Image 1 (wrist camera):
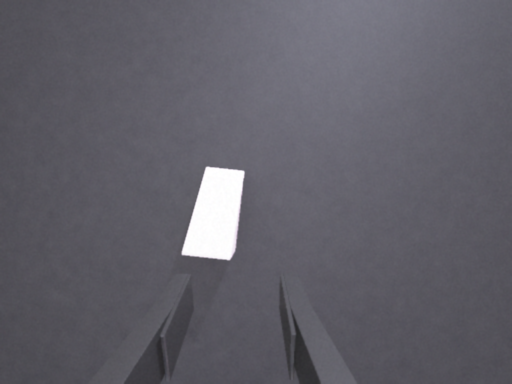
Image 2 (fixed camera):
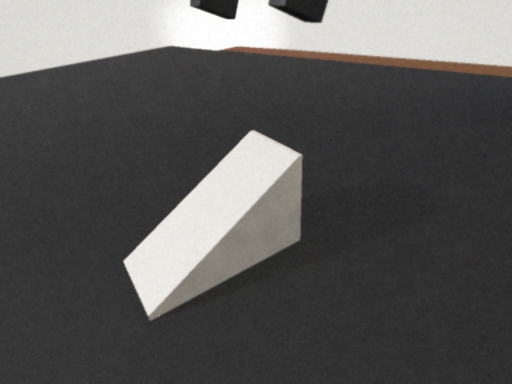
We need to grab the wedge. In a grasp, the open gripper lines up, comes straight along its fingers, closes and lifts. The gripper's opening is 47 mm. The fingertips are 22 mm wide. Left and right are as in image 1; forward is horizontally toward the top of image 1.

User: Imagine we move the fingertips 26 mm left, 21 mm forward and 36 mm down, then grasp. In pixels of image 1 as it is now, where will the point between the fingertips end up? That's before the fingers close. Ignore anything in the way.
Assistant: (203, 244)

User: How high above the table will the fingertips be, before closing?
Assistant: 60 mm

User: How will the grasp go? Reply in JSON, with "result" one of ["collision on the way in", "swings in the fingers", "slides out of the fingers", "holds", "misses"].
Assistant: {"result": "misses"}
